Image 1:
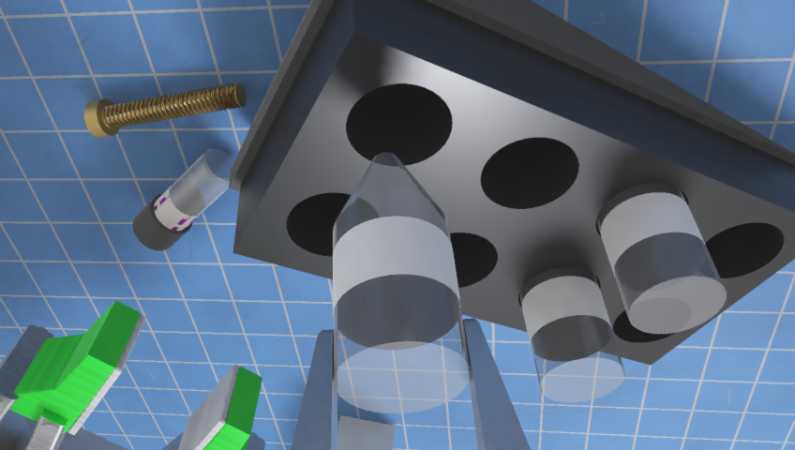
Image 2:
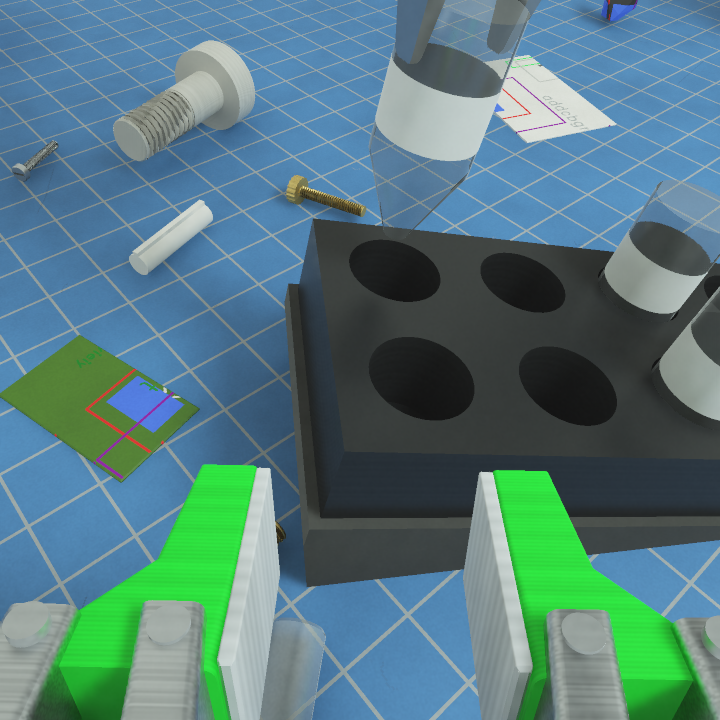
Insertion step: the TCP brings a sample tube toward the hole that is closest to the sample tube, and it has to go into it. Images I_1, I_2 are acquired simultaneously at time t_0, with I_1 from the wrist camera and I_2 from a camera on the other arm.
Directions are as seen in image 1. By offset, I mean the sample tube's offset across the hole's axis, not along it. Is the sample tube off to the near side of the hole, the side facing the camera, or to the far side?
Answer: near
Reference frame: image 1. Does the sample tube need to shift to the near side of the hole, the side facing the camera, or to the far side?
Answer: far
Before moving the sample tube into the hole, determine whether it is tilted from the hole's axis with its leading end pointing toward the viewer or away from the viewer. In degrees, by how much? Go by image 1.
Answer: 0°
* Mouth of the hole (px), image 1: [399, 127]
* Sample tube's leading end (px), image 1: [385, 162]
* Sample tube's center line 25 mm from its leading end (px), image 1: [391, 244]
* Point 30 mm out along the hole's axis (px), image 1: [408, 218]
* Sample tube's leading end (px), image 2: [394, 232]
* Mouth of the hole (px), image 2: [395, 269]
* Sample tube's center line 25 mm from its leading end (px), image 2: [423, 144]
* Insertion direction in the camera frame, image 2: [-0.22, 0.67, 0.71]
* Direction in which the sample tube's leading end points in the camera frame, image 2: [-0.22, 0.67, 0.71]
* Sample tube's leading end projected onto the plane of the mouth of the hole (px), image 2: [382, 271]
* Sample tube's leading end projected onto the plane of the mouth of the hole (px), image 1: [382, 125]
